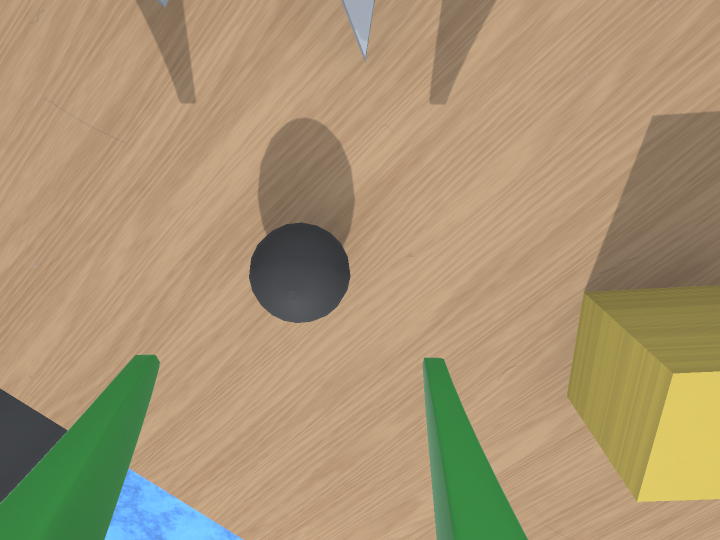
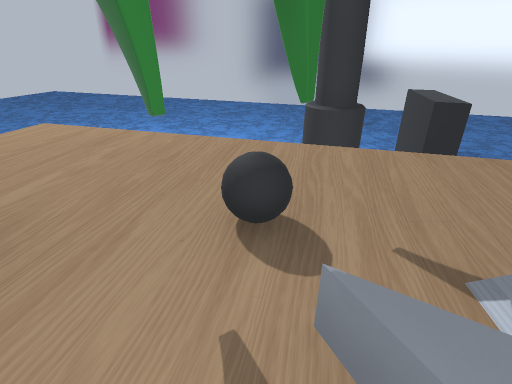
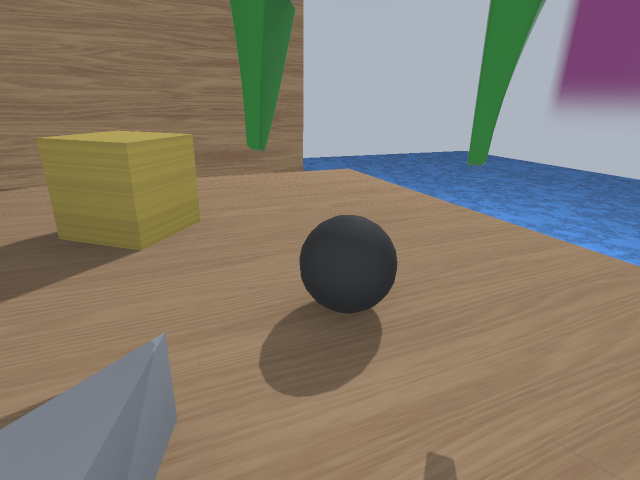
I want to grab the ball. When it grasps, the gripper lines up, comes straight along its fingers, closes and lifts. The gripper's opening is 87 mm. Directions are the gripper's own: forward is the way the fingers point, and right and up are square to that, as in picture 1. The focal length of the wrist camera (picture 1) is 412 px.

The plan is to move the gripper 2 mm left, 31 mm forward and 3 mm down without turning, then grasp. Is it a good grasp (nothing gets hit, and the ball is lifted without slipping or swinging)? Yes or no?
No
